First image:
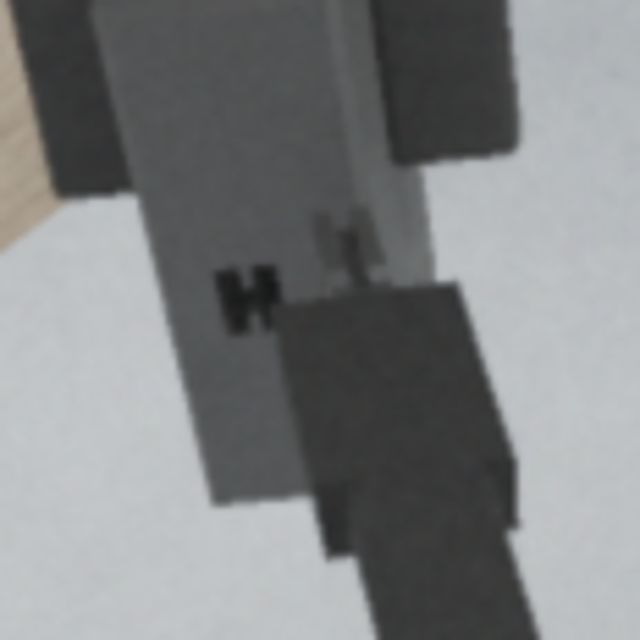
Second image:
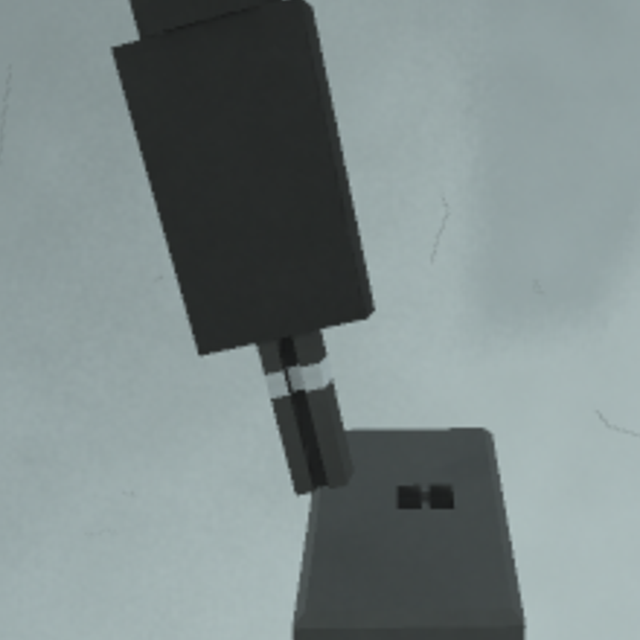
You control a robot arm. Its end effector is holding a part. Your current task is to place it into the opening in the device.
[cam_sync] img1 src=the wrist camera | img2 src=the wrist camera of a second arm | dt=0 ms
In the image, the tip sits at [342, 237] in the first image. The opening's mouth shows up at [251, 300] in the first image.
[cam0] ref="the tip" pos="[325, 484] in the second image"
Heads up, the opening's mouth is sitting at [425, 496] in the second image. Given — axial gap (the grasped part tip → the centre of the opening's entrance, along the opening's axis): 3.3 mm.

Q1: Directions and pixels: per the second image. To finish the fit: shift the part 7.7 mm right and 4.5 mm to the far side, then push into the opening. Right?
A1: Not yet. Tilt the part's rear end 11° right and 11° to the near side, pivoting on its tip. Twist it 4° counterclockwise, as seen from its rear end. Then make that move, and push it straight in.
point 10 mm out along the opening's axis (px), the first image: [236, 363]
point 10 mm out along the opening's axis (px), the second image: [425, 370]
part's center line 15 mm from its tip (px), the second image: [272, 267]
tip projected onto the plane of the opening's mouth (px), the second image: [328, 525]
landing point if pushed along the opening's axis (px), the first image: [345, 218]

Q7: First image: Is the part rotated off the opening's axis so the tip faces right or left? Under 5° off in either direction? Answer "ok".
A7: left
